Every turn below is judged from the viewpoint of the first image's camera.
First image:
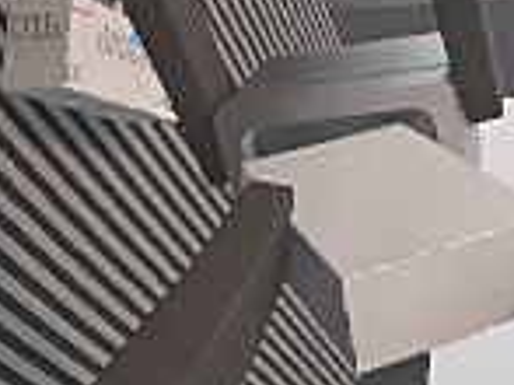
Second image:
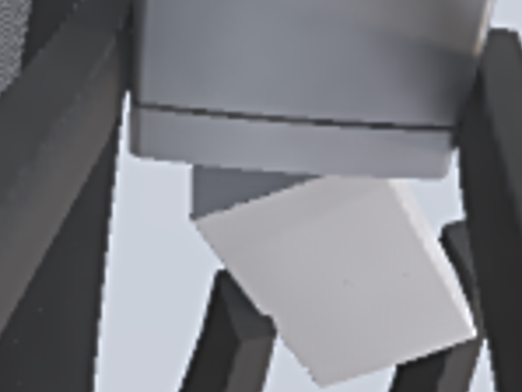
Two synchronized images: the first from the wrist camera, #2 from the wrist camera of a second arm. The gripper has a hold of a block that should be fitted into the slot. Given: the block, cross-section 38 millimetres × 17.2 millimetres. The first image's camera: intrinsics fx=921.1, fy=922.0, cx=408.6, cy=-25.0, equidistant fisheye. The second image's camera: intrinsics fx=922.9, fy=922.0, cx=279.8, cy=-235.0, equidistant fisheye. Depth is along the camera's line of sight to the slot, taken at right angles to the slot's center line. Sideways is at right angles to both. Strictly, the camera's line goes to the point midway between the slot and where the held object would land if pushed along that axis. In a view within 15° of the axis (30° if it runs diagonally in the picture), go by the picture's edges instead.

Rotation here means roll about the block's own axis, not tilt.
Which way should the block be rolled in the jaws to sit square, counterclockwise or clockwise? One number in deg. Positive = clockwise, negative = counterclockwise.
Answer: 17

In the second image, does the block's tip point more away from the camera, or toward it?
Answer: Toward

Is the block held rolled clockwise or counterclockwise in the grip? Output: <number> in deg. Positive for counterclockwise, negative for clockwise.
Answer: 17
